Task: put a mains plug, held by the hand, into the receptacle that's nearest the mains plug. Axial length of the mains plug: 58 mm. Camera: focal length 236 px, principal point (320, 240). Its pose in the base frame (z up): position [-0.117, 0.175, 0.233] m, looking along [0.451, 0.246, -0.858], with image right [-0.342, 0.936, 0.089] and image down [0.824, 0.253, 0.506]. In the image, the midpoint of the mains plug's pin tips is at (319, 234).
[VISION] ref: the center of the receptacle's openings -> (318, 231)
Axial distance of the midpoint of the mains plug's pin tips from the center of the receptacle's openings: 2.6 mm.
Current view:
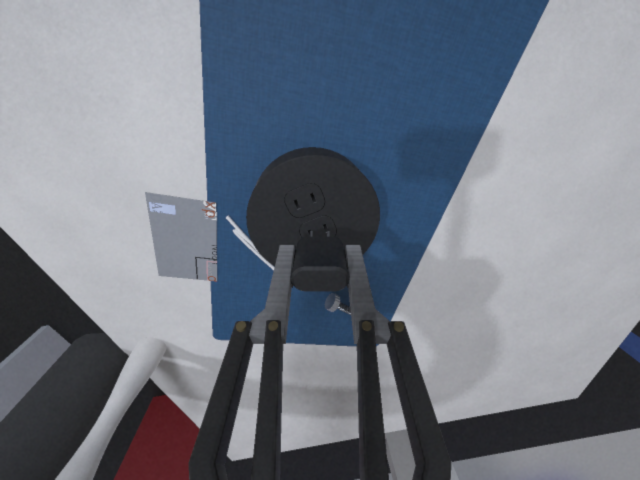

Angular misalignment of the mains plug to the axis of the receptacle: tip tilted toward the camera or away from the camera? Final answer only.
away
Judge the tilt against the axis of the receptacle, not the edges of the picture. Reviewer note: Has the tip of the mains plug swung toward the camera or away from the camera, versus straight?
The tip has swung 2.8° away from the camera.
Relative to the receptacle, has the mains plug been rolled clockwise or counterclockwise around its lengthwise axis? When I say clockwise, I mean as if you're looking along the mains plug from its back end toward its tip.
clockwise
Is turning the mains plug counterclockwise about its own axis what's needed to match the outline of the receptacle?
yes
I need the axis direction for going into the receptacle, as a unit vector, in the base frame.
[0.00, 0.00, -1.00]
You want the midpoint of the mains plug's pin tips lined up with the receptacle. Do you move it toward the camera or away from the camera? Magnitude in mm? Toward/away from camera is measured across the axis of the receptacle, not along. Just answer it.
toward, 1.4 mm
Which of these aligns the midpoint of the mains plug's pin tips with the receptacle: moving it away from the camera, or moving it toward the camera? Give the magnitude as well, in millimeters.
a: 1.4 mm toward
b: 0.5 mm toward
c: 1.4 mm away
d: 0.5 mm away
a
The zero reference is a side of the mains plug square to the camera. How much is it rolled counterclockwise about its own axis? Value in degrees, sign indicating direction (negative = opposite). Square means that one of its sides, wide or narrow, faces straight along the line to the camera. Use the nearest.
0.0
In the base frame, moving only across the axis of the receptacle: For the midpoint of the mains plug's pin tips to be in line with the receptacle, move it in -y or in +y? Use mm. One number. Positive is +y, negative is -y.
-1.5
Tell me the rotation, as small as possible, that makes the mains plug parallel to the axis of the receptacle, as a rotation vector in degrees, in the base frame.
[-5, 0, 0]
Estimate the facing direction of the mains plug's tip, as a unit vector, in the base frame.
[0.00, 0.10, -1.00]
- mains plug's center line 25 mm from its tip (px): (319, 250)
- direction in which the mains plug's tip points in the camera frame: [0.00, -0.48, 0.88]
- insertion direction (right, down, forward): [-0.09, -0.51, 0.86]
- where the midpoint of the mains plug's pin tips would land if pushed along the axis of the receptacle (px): (319, 232)
